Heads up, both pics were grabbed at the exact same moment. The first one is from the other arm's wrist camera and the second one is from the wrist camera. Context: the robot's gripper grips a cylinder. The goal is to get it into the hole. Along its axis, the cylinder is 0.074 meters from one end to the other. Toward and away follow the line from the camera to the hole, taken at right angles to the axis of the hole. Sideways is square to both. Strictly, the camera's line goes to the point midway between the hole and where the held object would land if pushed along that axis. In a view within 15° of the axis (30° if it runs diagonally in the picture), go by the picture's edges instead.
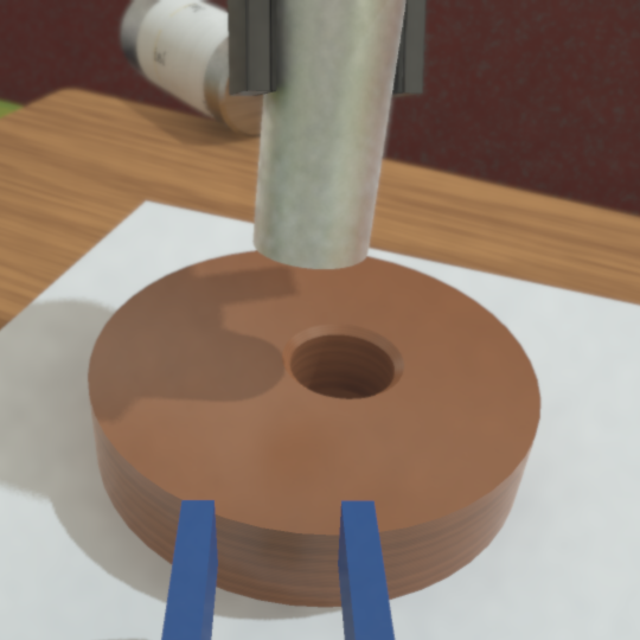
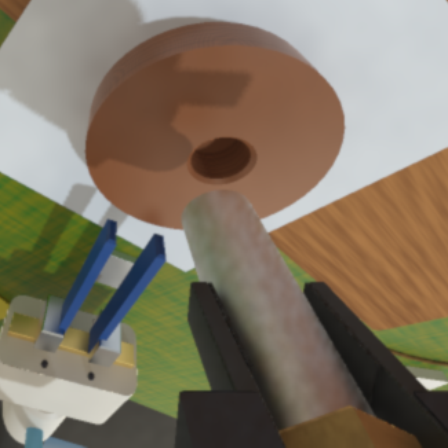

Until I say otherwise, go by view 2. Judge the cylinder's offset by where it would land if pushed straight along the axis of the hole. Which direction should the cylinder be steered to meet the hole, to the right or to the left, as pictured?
It should be steered to the right.

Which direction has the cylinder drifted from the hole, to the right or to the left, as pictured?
It has drifted to the left.

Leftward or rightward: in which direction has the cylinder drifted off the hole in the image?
Leftward

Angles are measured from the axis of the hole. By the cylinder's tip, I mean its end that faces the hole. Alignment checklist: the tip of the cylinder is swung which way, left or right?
left

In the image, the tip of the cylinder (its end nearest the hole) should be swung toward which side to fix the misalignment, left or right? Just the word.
right

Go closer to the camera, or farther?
Farther.

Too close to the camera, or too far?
Too close.

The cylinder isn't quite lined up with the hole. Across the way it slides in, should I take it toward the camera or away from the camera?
away

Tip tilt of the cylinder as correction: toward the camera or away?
As correction, the tip should be tilted 4.4° toward the camera.

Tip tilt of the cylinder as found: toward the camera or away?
As found, the tip is tilted 4.4° away from the camera.

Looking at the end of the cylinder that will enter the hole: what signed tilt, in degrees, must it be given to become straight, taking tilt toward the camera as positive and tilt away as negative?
4.4°
